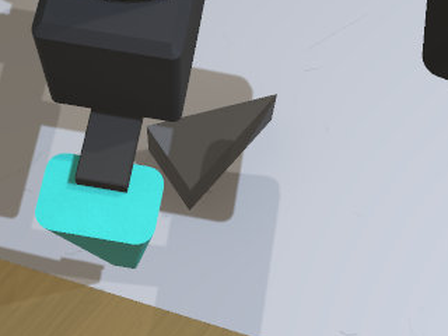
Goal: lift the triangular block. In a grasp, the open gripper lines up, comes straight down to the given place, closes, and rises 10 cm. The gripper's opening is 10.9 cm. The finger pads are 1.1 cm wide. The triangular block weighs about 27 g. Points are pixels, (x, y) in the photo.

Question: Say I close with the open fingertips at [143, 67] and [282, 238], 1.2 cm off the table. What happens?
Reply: It's held firmly, and lifts cleanly.
